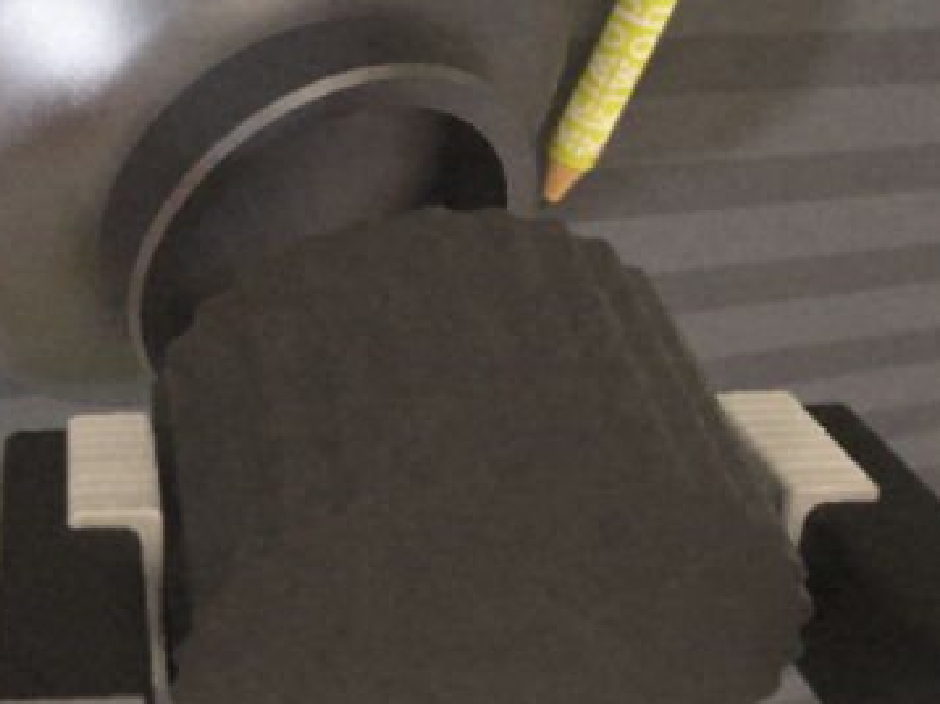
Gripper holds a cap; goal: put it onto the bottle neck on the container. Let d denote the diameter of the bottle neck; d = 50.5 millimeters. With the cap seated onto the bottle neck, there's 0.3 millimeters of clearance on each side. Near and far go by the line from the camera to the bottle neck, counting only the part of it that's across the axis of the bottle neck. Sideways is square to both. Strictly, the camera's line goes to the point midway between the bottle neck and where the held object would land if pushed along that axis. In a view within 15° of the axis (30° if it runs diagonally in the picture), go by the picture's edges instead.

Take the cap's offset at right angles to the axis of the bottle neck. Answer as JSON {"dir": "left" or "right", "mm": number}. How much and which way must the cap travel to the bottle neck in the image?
{"dir": "right", "mm": 3.5}
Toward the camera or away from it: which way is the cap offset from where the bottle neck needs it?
Away
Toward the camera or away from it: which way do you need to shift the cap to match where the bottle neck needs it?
Toward
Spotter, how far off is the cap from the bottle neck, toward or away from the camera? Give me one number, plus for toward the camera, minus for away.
-6.2 mm
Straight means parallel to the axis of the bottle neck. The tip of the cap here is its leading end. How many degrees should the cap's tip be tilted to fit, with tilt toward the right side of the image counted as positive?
-15°
